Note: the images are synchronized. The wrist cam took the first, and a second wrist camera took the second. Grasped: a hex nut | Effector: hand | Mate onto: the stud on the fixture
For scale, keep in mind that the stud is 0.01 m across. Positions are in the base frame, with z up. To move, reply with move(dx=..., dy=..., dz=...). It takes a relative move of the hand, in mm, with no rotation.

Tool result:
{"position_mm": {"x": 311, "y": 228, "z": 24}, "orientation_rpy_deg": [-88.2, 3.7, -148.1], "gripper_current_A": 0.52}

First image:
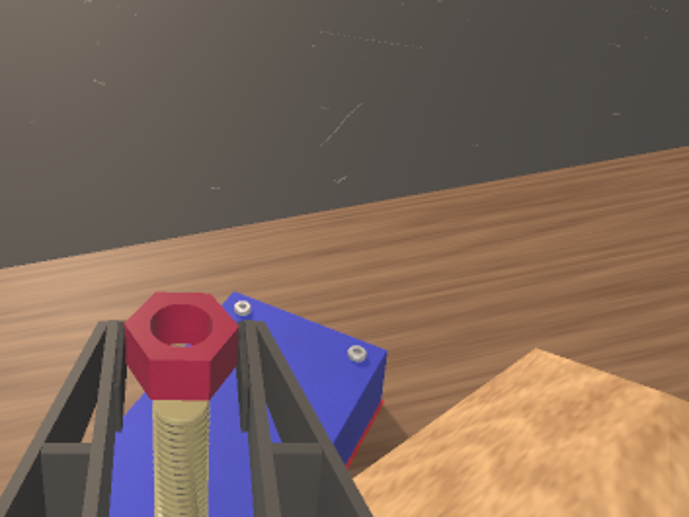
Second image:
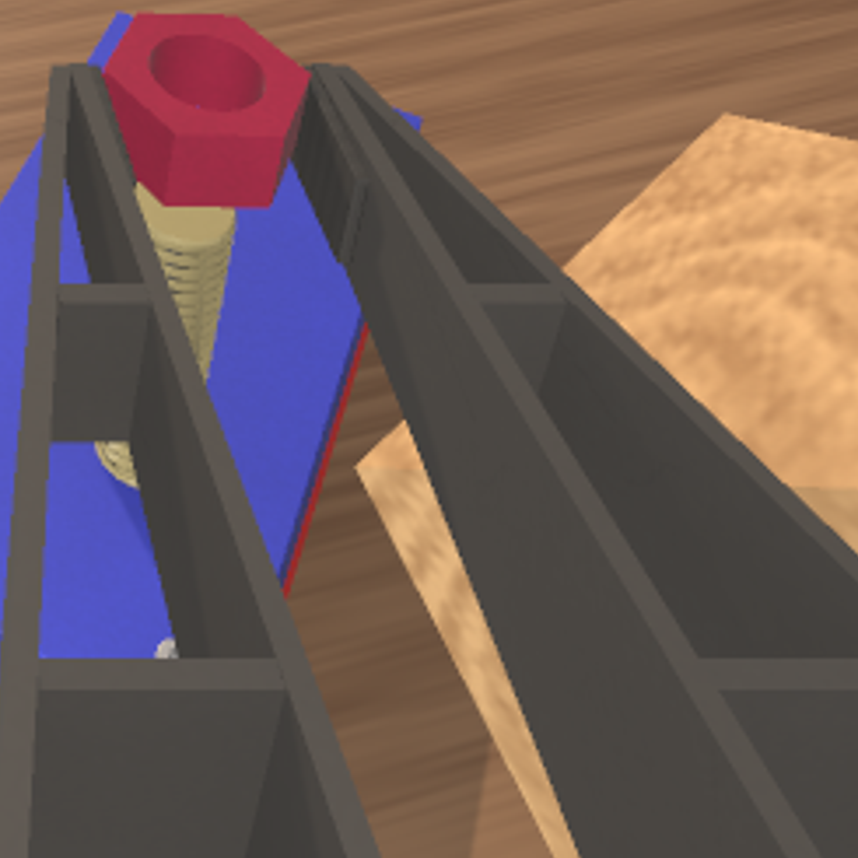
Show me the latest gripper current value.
0.52 A
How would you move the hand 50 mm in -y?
move(dx=0, dy=-50, dz=0)
